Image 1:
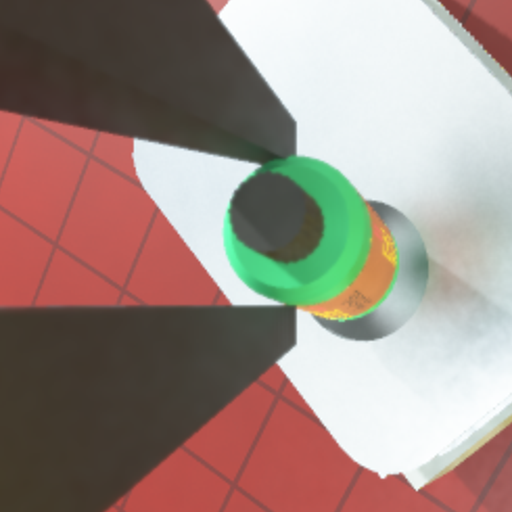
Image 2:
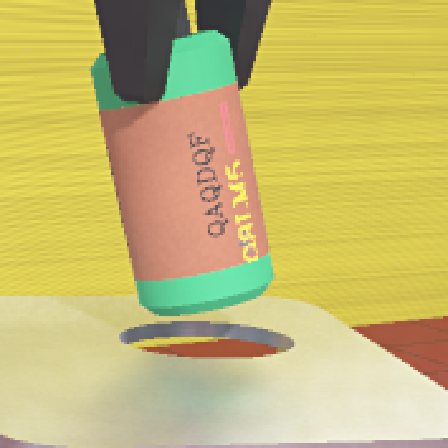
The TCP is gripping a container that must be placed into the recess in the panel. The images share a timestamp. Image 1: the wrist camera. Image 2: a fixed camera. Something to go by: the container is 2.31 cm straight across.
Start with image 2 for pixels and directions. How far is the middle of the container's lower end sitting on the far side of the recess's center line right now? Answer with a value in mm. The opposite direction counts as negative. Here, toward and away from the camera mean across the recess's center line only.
-1.3
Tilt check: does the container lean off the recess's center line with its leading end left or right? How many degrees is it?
right, 13.7 degrees
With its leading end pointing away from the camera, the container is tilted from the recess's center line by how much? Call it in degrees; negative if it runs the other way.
-0.9
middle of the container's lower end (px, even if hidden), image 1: [344, 264]
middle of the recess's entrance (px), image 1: [360, 271]
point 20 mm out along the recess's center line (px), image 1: [319, 267]
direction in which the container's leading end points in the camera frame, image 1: [0.26, 0.02, 0.97]
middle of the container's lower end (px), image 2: [209, 301]
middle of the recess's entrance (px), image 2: [206, 339]
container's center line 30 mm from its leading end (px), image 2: [173, 123]
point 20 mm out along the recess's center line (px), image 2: [211, 221]
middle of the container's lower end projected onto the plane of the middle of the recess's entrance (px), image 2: [207, 341]
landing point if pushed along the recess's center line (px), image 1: [357, 266]
